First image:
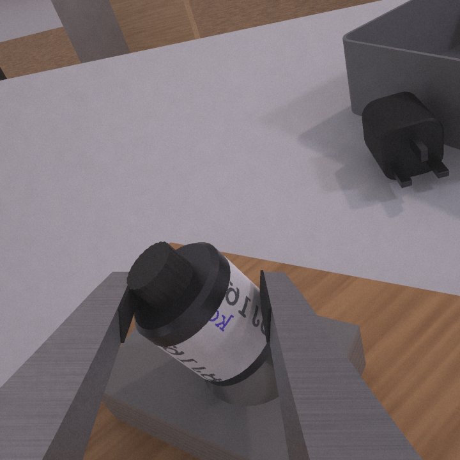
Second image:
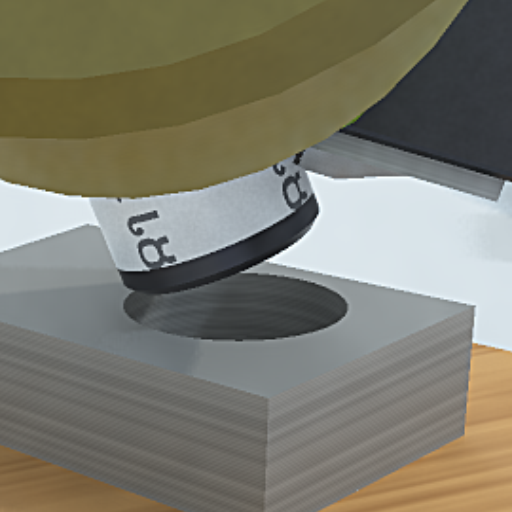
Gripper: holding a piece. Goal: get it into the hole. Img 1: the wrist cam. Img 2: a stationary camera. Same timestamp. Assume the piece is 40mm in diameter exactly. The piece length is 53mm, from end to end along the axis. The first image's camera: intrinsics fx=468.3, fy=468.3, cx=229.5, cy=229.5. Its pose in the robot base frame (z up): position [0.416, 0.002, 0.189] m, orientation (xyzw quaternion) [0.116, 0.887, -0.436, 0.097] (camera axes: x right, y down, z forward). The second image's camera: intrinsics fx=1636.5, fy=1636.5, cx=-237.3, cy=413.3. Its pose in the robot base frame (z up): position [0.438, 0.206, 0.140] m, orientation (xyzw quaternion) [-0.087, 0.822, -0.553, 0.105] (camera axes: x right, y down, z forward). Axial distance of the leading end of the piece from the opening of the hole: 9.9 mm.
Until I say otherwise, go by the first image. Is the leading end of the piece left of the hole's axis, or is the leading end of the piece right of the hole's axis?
Left
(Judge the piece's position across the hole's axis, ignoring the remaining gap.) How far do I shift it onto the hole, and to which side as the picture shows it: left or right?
2.0 mm to the right
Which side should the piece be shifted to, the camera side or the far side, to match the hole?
The camera side, 2.1 mm.
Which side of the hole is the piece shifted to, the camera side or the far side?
The far side, 2.1 mm.
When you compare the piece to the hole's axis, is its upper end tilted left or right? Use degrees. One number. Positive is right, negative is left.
-21
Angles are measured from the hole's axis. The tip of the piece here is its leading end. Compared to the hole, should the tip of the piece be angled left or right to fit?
Left.
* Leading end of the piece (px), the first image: (240,340)
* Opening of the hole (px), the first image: (252,357)
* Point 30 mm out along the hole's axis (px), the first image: (233,309)
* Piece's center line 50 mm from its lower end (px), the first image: (153,269)
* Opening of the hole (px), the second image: (233,304)
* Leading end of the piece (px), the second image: (223,254)
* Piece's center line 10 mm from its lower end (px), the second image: (204,208)
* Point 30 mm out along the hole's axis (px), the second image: (238,156)
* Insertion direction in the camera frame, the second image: [0.08, 0.93, 0.37]
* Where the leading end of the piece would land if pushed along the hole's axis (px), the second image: (221,301)
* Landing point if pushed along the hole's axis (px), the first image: (246,355)
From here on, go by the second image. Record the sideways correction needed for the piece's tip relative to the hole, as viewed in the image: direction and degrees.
Left, 22°
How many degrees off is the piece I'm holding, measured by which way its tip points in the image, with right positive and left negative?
22°
